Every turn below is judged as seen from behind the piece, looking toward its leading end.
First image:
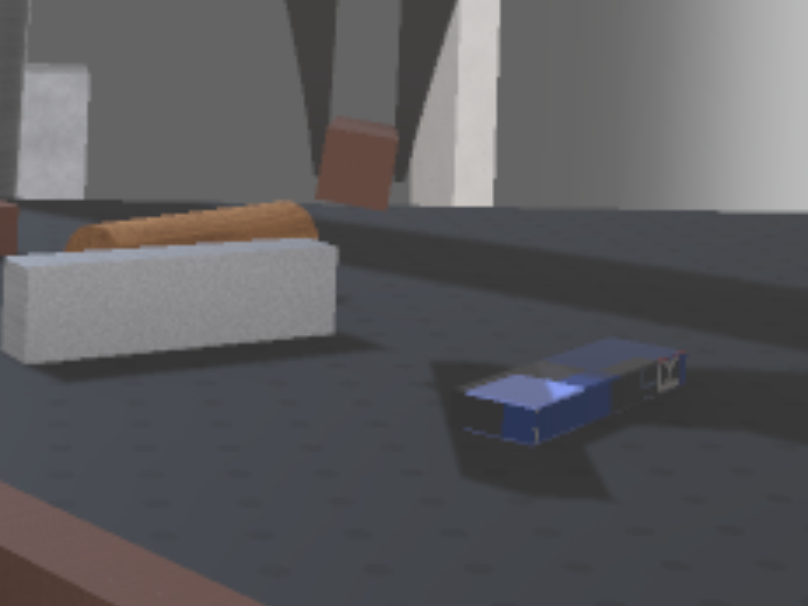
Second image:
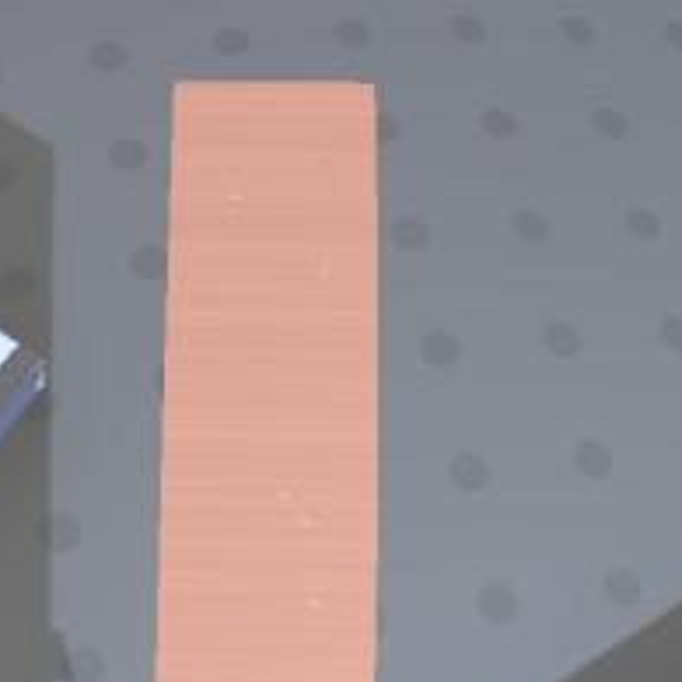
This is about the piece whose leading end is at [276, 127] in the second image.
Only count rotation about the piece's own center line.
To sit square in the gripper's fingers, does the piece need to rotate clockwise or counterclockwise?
Clockwise
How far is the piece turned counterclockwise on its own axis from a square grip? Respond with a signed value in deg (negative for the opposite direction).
7
